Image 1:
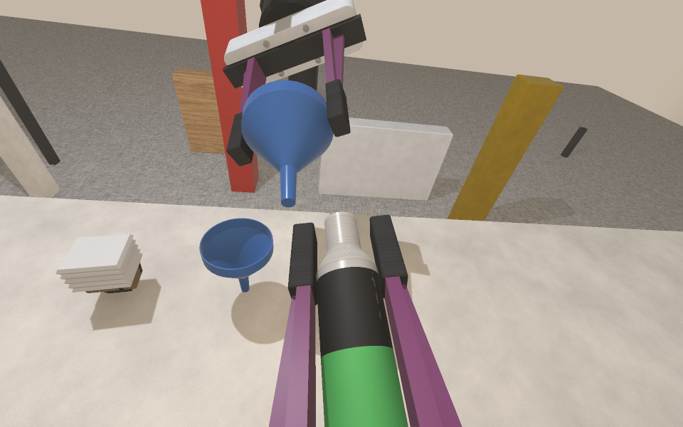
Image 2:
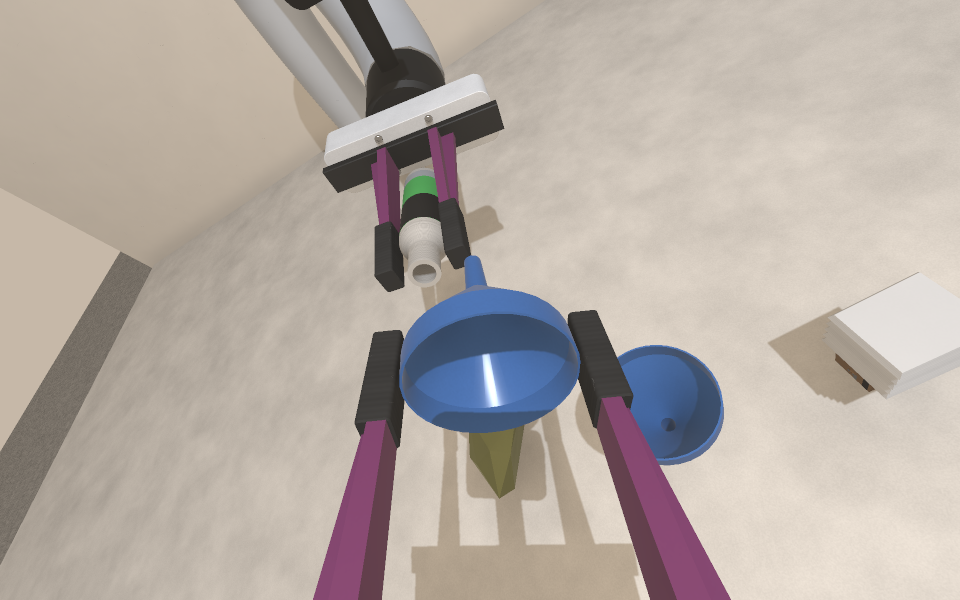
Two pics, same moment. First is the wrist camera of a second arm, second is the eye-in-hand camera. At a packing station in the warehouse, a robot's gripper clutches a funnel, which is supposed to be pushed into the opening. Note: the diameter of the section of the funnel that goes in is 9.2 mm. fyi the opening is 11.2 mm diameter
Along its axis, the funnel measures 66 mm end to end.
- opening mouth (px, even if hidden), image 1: (340, 221)
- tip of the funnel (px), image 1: (288, 202)
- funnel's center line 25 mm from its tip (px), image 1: (288, 167)
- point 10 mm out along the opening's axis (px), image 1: (338, 205)
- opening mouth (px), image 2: (424, 273)
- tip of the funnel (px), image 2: (472, 262)
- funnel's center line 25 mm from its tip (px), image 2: (478, 298)
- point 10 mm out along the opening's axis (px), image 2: (424, 286)
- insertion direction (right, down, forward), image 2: [-0.10, -0.62, 0.77]
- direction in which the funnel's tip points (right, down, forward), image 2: [-0.10, -0.62, 0.77]
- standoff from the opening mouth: 12 mm
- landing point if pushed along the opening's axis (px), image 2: (470, 248)
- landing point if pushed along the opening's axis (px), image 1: (288, 221)

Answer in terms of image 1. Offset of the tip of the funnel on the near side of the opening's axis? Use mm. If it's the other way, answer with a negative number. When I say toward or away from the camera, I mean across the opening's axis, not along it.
2

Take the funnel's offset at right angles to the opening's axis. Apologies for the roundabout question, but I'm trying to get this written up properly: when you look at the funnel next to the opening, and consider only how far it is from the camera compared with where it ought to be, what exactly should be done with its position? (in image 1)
Move it farther from the camera

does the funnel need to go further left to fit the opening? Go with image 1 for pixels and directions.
no

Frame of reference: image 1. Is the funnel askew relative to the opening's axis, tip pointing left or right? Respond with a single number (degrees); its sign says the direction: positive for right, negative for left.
0

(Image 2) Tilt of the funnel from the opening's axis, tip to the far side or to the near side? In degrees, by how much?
0°
